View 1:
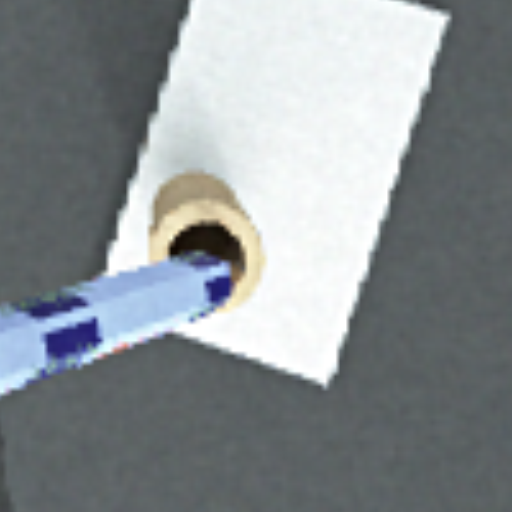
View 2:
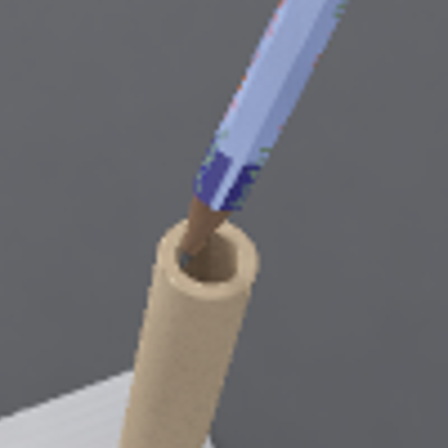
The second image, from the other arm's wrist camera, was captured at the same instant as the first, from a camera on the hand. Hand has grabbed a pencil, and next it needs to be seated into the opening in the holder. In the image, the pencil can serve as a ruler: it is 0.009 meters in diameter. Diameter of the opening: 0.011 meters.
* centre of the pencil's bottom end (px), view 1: (243, 269)
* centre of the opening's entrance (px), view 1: (206, 258)
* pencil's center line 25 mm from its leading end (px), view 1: (182, 289)
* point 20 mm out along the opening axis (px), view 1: (209, 273)
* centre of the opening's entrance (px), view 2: (208, 256)
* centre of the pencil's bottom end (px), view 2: (180, 266)
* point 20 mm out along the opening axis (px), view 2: (225, 187)
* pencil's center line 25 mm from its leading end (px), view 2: (236, 155)
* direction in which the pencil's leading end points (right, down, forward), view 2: [-0.28, 0.74, 0.62]
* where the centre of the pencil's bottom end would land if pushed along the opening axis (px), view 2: (180, 267)
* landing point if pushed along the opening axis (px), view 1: (243, 269)

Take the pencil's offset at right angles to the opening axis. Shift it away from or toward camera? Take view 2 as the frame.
Away

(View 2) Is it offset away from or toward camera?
Toward

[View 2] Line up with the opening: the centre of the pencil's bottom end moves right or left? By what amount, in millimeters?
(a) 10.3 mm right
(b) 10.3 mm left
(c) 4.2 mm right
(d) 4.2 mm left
c

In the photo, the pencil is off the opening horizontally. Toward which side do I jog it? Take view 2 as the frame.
The right side

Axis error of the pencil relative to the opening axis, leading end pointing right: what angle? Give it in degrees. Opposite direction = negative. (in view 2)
-11

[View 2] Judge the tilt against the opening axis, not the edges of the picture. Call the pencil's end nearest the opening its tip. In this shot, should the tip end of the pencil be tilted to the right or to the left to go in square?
It should be tilted to the right.

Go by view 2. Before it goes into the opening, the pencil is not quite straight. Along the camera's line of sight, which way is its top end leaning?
Away from the camera

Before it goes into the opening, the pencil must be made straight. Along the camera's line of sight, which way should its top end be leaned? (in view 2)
Toward the camera

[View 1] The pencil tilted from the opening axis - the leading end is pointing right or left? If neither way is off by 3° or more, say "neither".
right

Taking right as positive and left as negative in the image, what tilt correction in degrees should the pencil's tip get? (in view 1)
-21°
